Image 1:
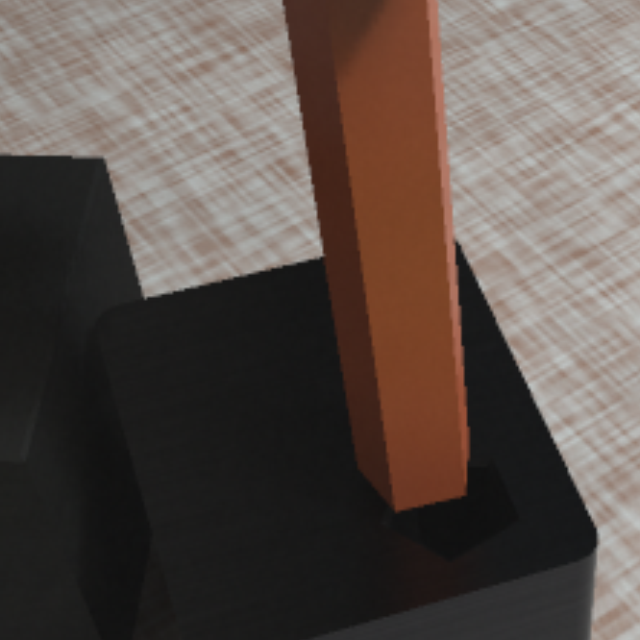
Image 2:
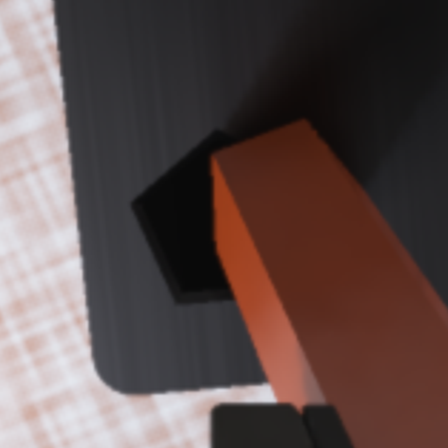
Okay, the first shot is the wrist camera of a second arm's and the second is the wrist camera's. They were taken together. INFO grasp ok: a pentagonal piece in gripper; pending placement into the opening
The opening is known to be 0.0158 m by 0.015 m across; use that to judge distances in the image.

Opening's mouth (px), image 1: [450, 503]
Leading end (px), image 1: [418, 468]
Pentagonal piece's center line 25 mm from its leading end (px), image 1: [401, 322]
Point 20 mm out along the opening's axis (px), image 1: [444, 398]
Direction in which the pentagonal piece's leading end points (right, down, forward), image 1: [0.00, 0.59, 0.81]
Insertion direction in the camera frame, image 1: [-0.03, 0.55, 0.84]
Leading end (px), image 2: [281, 197]
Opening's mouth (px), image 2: [226, 223]
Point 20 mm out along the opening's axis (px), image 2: [236, 280]
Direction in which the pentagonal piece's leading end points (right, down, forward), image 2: [0.01, -0.17, 0.99]
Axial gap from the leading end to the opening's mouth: 2.0 mm
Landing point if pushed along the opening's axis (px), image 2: [280, 192]
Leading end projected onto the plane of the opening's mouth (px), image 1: [419, 477]
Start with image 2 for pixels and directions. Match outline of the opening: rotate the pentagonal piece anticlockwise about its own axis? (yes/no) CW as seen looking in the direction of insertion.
Yes
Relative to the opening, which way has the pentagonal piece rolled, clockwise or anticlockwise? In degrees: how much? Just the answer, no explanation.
21.1° clockwise
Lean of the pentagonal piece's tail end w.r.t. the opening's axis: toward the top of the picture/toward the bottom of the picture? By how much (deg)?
0.7° up
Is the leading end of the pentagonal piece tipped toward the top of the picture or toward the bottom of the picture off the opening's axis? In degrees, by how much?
0.7° down
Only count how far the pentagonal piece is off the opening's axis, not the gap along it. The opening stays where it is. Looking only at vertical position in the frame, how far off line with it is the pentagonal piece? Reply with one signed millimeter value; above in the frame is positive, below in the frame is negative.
+3.1 mm
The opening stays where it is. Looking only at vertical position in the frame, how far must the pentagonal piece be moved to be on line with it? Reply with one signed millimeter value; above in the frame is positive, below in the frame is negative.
-3.1 mm
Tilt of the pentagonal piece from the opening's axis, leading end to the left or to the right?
Left
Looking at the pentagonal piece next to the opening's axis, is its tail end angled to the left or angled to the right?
Right
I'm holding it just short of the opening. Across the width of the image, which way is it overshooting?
To the right.
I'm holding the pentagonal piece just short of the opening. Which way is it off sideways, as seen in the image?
Right.
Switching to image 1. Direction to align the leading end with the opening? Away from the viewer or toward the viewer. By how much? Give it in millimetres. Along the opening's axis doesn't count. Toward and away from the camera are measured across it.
4.6 mm toward
